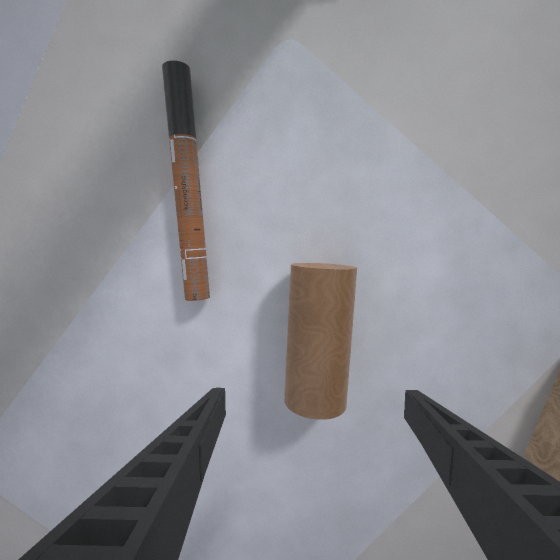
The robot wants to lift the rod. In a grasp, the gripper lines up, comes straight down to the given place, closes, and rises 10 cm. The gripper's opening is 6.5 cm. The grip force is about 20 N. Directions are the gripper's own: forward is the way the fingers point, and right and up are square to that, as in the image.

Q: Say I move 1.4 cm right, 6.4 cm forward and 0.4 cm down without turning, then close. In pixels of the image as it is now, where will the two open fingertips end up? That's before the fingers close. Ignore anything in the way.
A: (272, 350) and (386, 351)

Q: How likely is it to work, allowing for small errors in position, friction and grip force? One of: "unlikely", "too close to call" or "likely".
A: unlikely
